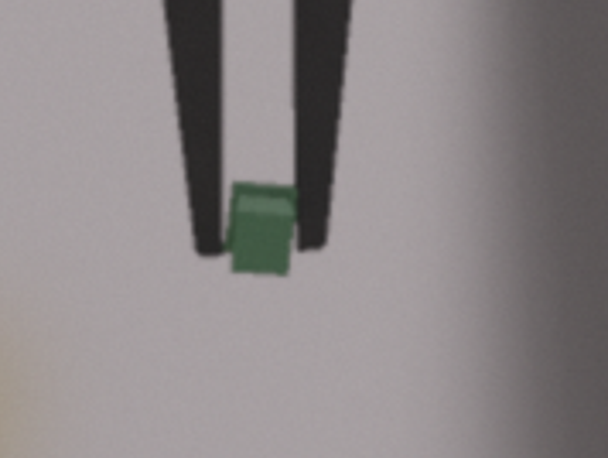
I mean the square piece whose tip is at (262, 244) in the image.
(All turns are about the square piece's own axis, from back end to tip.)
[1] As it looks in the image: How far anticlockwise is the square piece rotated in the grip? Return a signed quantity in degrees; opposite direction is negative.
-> -7
